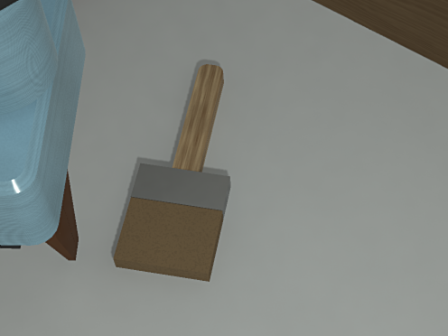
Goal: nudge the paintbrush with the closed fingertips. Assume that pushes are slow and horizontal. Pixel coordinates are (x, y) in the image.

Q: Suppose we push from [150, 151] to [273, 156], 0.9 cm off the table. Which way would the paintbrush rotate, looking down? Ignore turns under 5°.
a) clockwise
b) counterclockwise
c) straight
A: a
